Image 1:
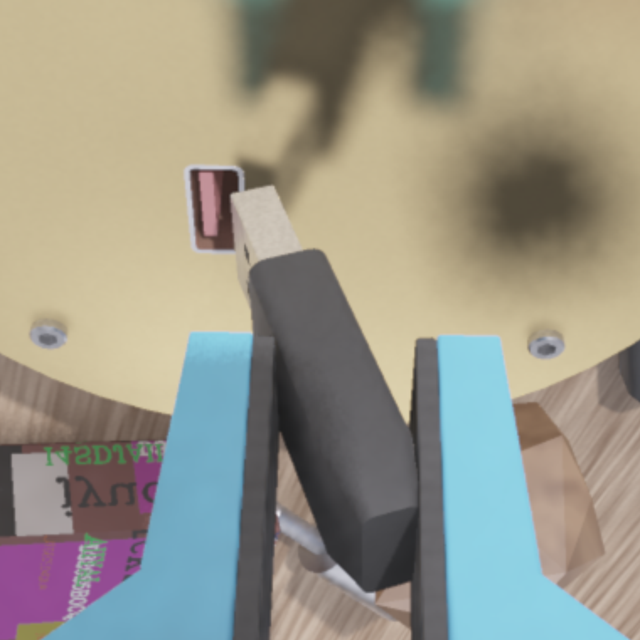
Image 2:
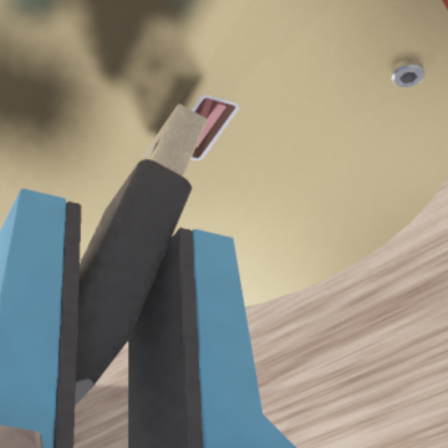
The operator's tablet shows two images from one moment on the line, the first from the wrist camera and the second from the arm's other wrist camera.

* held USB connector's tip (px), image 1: x=254, y=232
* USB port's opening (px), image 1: x=216, y=210
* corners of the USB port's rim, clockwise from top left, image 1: x=188, y=168, x=238, y=169, x=242, y=250, x=196, y=249
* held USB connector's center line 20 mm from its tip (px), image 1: x=312, y=367
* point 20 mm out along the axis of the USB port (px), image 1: x=202, y=365
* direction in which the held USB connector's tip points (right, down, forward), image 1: [-0.33, -0.66, 0.67]
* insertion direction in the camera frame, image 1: [0.00, -0.77, 0.63]
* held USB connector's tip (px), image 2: x=176, y=133
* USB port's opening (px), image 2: x=201, y=128
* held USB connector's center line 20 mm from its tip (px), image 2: x=127, y=243
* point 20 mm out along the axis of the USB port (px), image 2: x=207, y=245
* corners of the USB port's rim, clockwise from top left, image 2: x=204, y=96, x=237, y=105, x=198, y=158, x=167, y=150
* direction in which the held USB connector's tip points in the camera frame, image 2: [0.35, -0.73, 0.59]
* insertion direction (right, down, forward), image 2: [0.01, -0.79, 0.62]
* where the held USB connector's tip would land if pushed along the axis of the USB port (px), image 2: x=176, y=119
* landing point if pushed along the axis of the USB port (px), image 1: x=256, y=214
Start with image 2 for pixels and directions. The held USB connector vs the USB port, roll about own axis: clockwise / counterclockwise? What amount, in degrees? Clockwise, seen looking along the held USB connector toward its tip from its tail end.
1° counterclockwise
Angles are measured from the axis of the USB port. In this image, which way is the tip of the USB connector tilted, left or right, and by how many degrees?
Right, 20 degrees
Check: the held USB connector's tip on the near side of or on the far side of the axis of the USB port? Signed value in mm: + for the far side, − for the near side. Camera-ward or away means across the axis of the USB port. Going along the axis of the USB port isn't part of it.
-2
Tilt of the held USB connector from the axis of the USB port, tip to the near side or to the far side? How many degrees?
3° to the far side
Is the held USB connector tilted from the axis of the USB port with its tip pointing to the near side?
no
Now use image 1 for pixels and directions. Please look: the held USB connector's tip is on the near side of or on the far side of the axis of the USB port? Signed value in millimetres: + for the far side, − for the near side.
0
